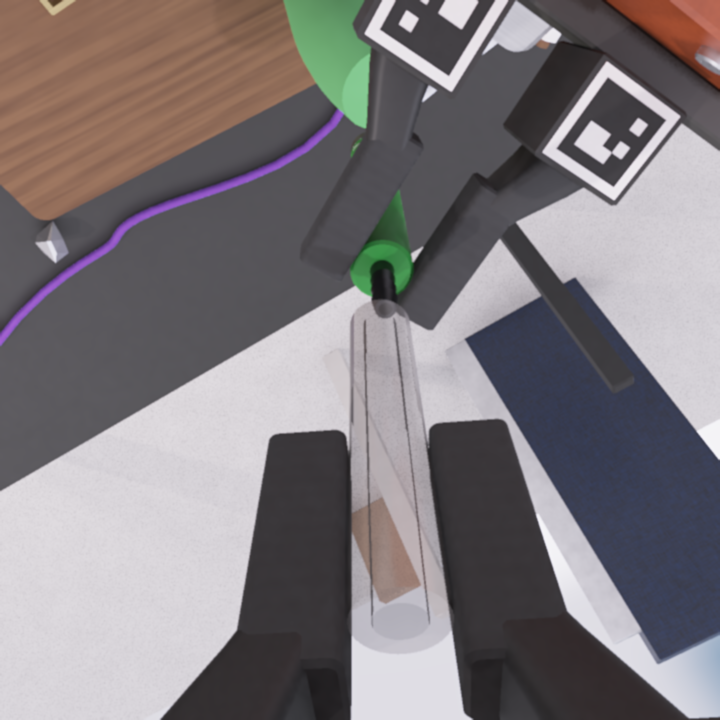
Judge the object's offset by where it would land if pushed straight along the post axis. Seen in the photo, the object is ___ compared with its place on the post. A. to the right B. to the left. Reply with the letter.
B

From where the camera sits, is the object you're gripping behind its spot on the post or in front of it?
In front

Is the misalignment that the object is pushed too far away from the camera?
No

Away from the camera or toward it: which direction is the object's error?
Toward the camera.
